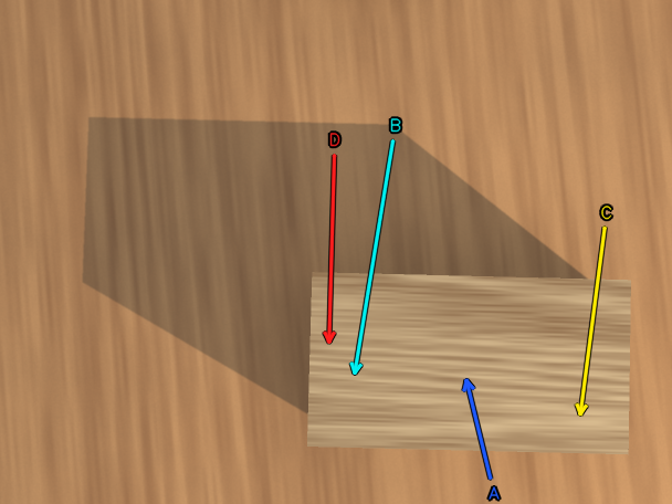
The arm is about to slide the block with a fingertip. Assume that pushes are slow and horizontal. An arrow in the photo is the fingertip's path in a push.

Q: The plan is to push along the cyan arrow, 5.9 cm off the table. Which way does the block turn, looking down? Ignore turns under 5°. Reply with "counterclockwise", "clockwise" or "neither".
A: counterclockwise
